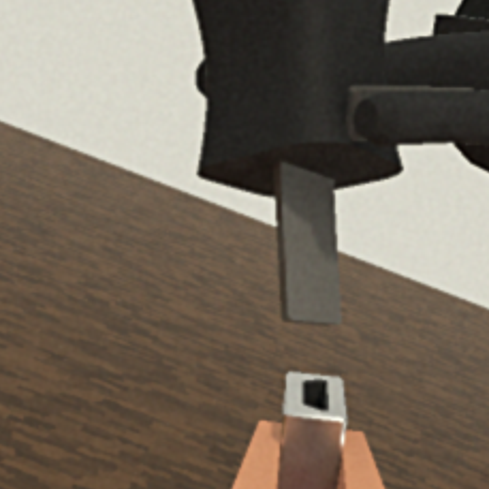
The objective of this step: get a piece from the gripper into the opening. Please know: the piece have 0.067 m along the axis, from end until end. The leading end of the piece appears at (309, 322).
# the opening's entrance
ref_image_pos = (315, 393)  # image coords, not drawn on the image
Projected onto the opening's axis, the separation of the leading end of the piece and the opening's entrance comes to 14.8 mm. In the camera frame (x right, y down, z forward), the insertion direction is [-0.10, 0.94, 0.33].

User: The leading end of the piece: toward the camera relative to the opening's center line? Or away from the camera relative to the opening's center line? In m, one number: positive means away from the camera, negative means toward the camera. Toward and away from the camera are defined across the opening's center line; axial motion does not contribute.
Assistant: -0.0117

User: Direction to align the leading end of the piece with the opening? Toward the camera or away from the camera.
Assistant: Away

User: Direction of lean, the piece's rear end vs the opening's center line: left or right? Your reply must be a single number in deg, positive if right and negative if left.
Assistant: -10

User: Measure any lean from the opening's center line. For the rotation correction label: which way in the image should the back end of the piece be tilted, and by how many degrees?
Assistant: Right, 10°

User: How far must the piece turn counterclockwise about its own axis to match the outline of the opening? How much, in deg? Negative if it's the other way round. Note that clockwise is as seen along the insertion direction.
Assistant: 32

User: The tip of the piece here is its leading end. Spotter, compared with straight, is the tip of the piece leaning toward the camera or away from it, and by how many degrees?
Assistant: Toward the camera, 19°

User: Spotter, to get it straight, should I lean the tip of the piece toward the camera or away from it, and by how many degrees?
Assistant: Away from the camera, 19°
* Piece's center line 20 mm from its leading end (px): (302, 191)
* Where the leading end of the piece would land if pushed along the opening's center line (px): (298, 414)
